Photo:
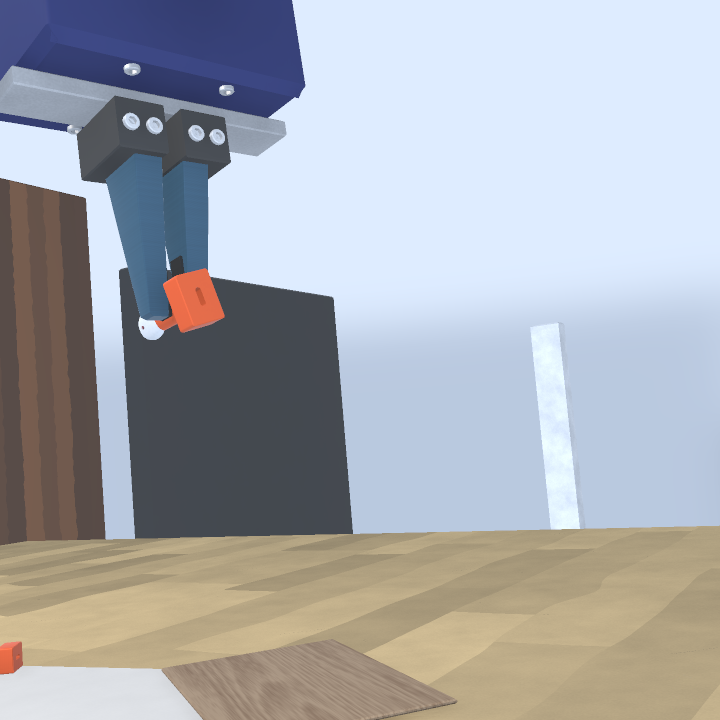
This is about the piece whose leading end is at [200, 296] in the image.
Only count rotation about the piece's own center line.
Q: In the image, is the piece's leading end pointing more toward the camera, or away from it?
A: Toward
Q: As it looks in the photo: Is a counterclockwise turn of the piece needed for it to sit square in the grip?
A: No
